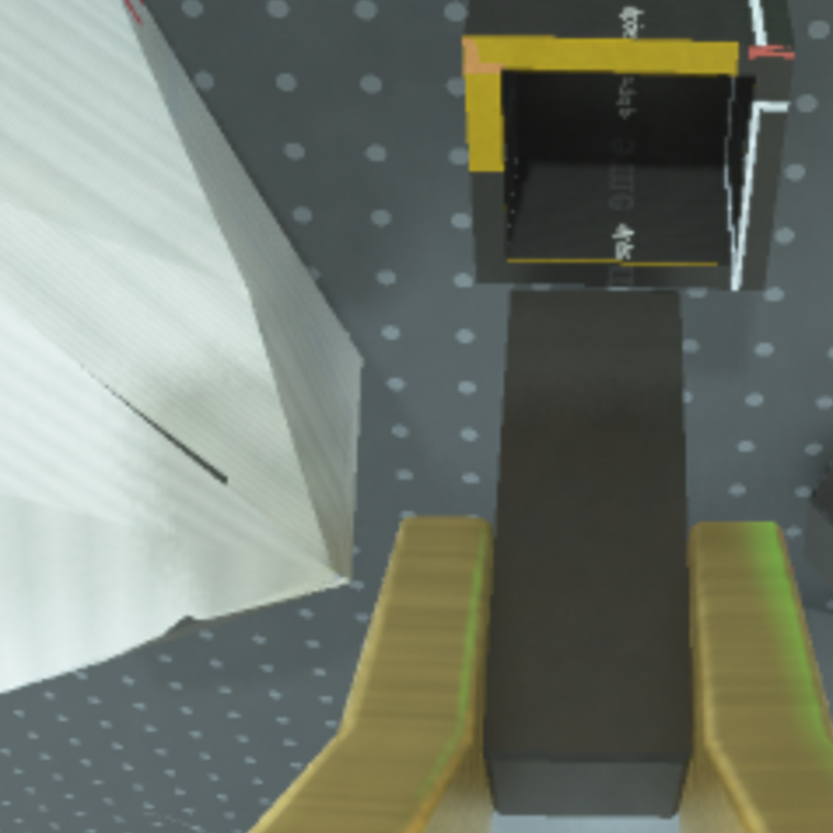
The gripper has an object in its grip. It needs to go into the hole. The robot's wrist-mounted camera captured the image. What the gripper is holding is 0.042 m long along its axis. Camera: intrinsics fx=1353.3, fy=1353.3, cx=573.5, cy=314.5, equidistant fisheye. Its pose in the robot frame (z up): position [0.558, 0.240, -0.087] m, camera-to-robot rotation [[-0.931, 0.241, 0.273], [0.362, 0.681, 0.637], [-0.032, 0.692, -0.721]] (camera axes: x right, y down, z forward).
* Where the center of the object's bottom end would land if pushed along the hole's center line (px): [595, 320]
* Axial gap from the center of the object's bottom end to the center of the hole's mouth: 0.002 m
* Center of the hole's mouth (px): [624, 172]
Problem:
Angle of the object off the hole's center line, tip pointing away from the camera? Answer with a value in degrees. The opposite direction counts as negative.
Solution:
-8
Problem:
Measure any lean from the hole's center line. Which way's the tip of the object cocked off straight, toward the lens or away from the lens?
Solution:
Toward
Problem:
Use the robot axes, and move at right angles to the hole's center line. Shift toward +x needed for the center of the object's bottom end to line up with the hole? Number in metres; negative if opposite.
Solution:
-0.008
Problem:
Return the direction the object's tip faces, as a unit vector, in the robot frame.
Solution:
[-0.04, -0.14, -0.99]
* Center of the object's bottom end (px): [594, 336]
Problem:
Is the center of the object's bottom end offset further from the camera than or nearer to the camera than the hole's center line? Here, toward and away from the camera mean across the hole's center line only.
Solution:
Further
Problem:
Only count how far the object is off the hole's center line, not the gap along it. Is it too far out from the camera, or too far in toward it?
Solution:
Too far out from the camera, 17 mm.
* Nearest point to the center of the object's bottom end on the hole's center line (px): [624, 187]
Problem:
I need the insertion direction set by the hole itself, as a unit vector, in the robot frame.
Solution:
[0.00, 0.00, -1.00]
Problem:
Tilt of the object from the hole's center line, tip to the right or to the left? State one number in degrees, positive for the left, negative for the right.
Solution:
1
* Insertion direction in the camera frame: [0.03, -0.69, 0.72]
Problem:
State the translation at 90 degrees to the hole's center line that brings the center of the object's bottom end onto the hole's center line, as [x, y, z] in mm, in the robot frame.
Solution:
[-8.3, -15.1, 0.0]
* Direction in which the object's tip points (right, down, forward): [0.02, -0.79, 0.61]
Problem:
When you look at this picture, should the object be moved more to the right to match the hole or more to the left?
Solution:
right
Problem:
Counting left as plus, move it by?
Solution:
-2 mm
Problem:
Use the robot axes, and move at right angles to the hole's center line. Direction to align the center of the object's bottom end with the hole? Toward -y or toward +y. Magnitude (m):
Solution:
0.015 m -y
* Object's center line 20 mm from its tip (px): [591, 531]
